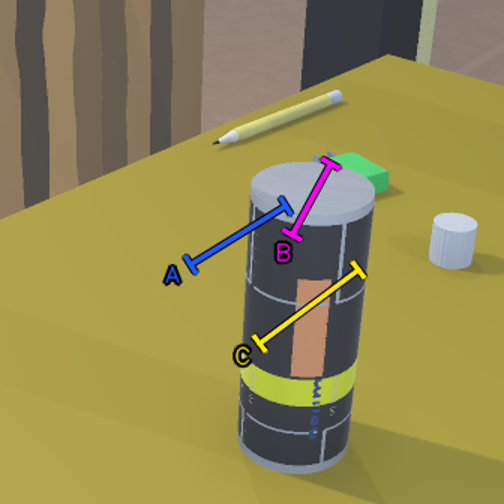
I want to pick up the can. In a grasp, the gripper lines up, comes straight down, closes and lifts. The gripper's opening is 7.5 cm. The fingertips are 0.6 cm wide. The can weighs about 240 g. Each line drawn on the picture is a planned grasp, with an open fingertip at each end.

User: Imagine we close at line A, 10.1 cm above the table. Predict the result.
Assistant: It slips out as the fingers close.
